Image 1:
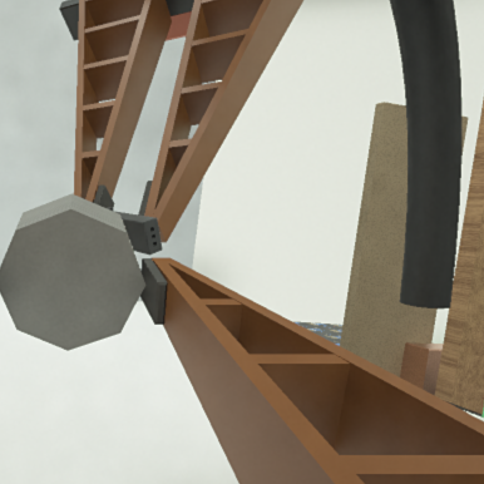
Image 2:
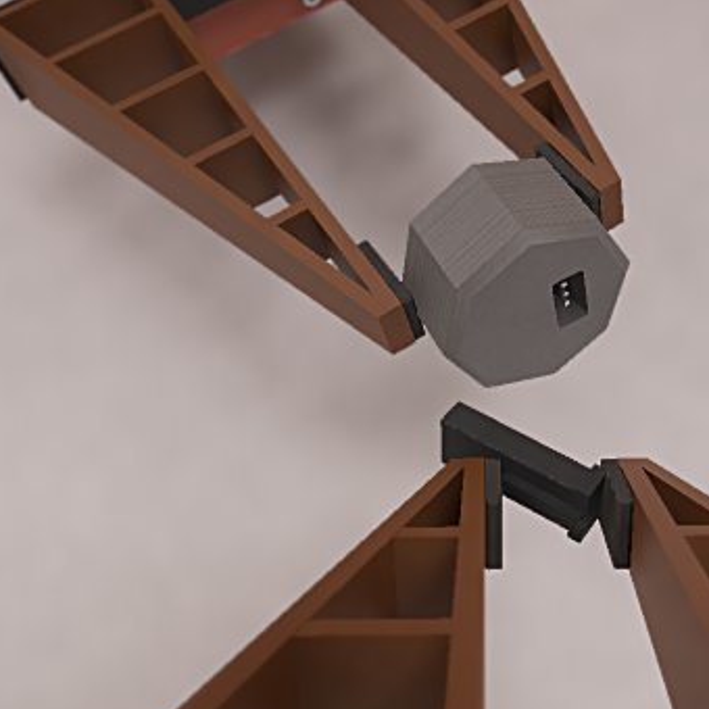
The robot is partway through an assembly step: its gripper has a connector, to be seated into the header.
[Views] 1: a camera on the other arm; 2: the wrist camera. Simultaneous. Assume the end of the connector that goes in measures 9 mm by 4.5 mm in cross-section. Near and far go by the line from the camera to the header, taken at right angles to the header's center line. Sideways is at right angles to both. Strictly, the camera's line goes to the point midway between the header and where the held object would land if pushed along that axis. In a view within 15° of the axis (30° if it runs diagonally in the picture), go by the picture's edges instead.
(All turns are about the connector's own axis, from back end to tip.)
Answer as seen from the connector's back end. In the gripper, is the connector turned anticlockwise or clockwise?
clockwise
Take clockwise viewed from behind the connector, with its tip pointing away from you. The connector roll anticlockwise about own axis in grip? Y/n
no
